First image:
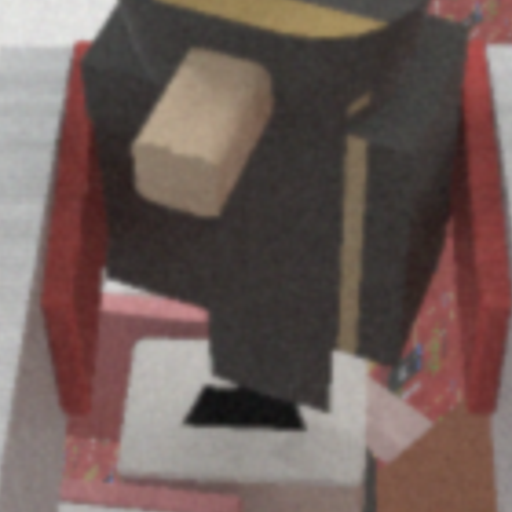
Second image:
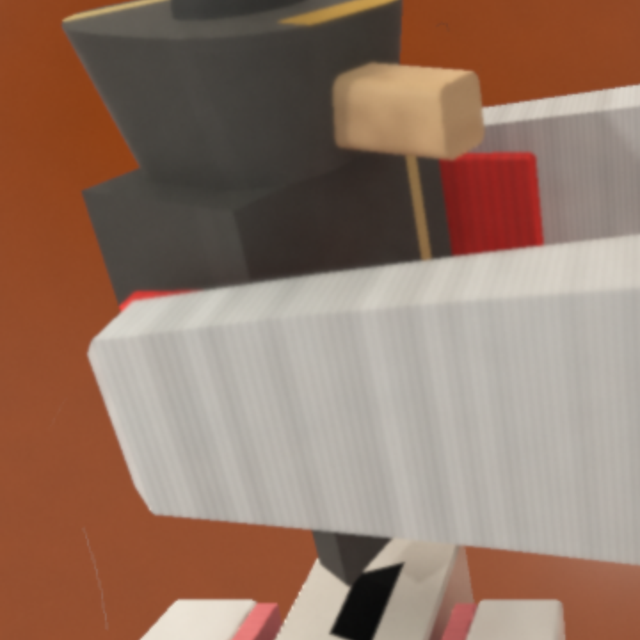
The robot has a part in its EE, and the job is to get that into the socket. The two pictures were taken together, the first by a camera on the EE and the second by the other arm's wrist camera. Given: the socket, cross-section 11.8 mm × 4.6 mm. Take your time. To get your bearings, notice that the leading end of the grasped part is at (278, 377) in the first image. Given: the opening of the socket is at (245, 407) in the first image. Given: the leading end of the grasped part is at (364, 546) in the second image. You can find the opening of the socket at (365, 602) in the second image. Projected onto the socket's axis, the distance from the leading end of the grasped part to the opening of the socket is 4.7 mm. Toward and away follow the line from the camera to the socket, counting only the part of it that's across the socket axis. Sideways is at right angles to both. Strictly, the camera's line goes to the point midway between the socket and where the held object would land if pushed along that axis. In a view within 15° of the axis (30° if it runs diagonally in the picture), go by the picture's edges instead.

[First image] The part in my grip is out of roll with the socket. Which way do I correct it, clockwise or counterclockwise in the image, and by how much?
Counterclockwise, by 17°.
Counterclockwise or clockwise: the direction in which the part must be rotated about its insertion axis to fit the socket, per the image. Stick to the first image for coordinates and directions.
counterclockwise
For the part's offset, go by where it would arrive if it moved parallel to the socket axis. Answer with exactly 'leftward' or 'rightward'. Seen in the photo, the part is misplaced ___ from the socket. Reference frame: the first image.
rightward
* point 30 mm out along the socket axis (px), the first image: (236, 197)
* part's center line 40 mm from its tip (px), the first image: (277, 64)
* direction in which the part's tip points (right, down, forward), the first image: [-0.01, 0.69, 0.73]
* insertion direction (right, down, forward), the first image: [0.00, 0.69, 0.73]
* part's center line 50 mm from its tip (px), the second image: (255, 51)
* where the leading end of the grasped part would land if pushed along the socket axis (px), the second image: (372, 580)
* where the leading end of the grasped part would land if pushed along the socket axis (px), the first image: (279, 406)
